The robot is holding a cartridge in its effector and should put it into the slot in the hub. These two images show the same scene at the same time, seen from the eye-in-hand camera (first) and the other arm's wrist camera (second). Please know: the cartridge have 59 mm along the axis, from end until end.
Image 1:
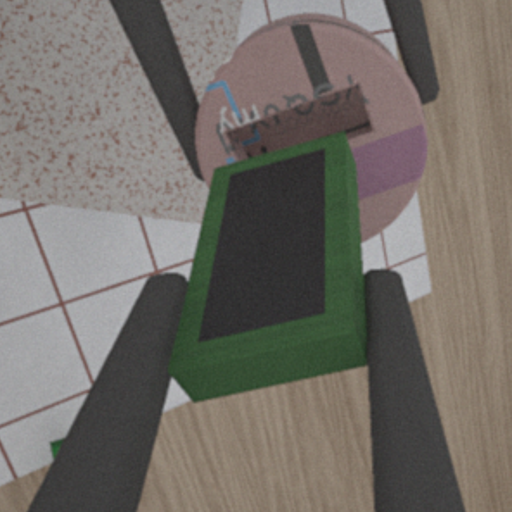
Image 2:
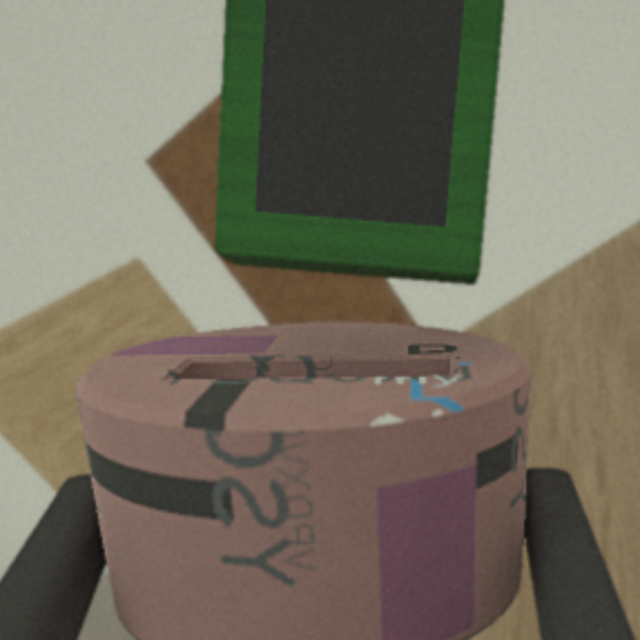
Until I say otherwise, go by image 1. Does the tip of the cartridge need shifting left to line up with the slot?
no

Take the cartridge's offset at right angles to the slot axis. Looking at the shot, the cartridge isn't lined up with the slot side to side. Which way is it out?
Left

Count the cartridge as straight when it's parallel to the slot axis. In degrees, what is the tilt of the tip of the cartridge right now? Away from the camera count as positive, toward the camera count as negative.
-15°

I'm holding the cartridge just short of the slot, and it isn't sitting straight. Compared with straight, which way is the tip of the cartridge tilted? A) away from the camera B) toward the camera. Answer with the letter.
B

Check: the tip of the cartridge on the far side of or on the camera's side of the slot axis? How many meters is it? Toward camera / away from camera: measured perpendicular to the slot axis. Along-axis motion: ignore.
0.0053 m to the far side

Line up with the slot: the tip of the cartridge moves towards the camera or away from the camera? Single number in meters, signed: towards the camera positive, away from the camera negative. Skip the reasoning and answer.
0.0053

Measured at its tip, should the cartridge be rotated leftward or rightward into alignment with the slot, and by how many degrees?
Rightward, 2°

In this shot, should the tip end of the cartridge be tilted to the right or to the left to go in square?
It should be tilted to the right.

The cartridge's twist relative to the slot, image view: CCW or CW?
CW

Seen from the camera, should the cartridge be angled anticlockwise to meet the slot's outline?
Yes

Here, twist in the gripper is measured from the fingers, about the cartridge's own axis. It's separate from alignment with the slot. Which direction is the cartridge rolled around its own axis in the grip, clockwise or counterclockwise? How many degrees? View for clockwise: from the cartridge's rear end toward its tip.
16° counterclockwise
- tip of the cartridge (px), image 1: [285, 165]
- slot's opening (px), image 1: [299, 132]
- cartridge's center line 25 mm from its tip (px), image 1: [279, 234]
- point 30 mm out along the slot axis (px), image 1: [294, 171]
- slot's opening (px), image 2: [316, 365]
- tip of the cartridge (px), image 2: [351, 270]
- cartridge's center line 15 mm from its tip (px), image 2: [359, 140]
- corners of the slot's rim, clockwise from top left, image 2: [167, 378], [191, 357], [450, 354], [455, 374]
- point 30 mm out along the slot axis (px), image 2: [299, 90]
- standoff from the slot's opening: 0.0109 m
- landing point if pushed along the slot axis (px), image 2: [354, 359]
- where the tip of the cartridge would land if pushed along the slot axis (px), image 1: [287, 152]

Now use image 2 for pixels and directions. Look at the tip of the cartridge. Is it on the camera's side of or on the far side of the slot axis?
far side
